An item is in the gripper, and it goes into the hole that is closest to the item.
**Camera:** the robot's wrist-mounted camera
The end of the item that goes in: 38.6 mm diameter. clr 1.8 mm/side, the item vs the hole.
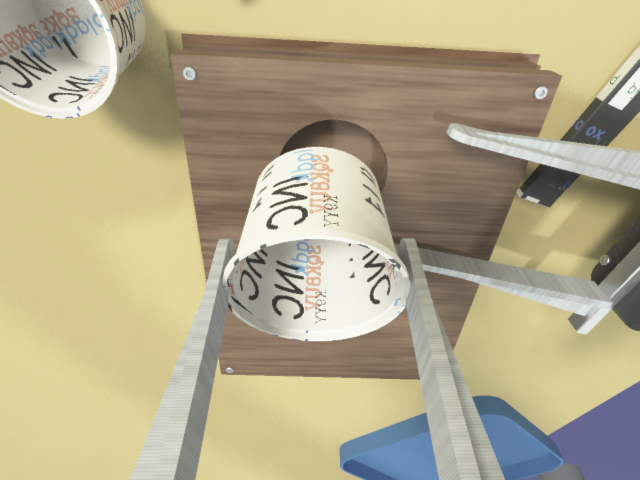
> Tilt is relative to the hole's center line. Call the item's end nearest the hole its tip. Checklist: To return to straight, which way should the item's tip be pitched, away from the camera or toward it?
The tip should be pitched 13° away from the camera.

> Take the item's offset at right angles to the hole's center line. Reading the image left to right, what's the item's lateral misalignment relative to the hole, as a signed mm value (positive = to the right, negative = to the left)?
-5.4 mm

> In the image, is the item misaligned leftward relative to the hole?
Yes

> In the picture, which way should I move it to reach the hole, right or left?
right

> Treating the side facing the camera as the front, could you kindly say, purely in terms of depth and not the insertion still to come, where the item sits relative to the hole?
In front of it

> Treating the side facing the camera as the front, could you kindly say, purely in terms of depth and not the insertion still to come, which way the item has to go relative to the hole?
Toward the back

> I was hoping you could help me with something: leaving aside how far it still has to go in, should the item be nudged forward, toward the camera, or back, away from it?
back
